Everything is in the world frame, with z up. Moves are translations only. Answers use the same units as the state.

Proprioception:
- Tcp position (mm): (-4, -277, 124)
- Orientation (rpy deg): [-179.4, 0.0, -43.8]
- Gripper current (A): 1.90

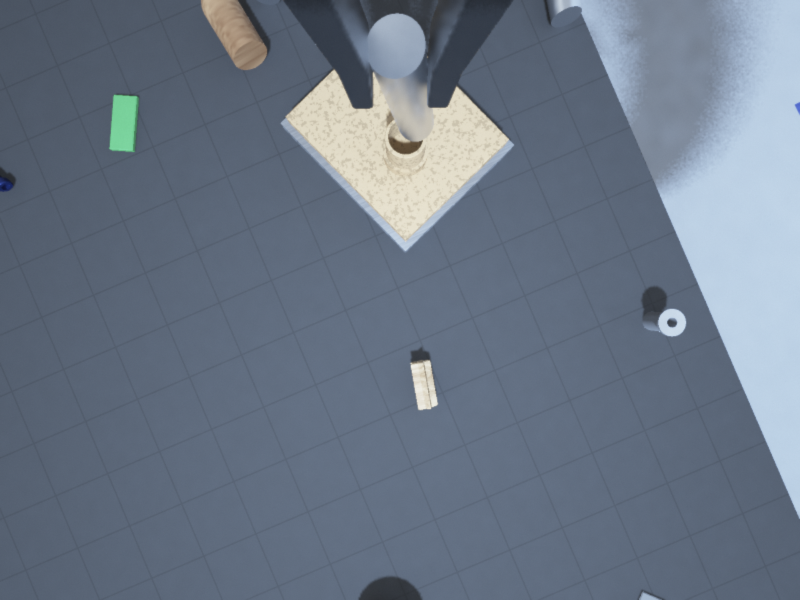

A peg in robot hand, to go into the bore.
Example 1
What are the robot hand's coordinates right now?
(-4, -277, 124)
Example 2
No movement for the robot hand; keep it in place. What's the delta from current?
(0, 0, 0)
